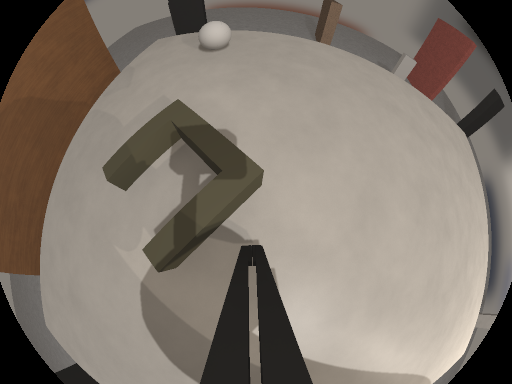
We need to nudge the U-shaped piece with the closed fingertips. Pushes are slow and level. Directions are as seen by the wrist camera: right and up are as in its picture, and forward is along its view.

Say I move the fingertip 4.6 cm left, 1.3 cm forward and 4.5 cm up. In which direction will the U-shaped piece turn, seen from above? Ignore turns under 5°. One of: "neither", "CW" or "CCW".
neither
